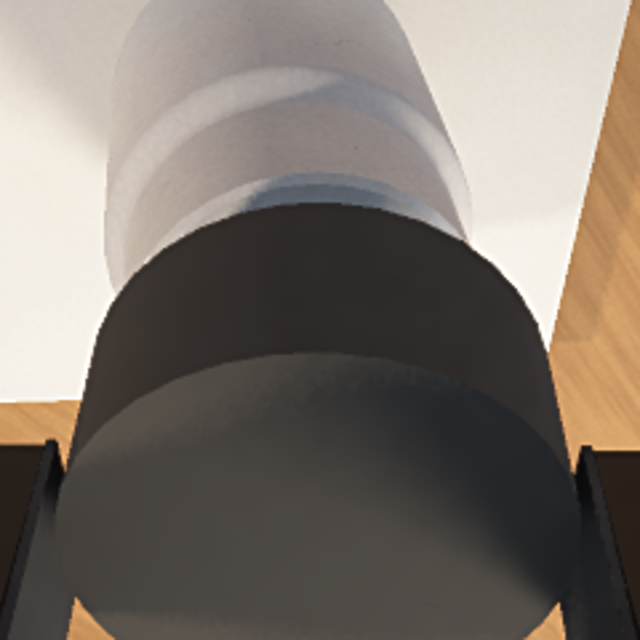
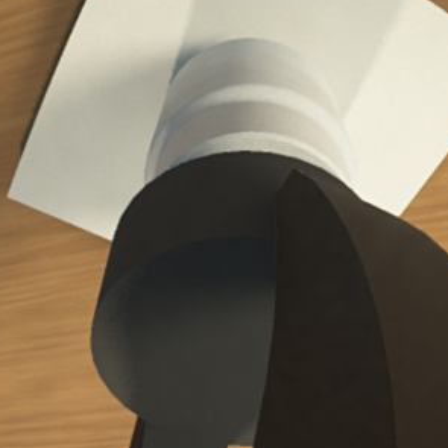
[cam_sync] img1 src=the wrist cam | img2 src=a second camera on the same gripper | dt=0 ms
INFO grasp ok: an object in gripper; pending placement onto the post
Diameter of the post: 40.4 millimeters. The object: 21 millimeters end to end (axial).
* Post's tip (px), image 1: (308, 349)
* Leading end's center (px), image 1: (319, 405)
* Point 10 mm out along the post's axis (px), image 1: (318, 406)
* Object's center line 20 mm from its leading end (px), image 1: (318, 553)
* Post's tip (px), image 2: (252, 234)
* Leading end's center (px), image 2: (247, 266)
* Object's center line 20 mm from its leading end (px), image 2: (246, 355)
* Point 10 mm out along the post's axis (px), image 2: (253, 264)
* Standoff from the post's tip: 11 mm
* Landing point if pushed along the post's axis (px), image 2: (246, 232)
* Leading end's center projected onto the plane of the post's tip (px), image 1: (308, 339)

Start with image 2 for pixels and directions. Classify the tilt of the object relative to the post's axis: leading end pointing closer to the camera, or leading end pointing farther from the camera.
Closer

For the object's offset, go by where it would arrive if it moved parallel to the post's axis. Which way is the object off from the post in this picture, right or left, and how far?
Left, 1 mm

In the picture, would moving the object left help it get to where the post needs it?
No

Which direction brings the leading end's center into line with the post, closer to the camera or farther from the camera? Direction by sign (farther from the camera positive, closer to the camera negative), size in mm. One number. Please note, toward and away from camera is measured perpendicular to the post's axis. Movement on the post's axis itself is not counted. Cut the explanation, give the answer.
1

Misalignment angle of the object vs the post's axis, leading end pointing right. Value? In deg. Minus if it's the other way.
1

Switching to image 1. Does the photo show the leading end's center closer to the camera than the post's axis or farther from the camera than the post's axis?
Closer
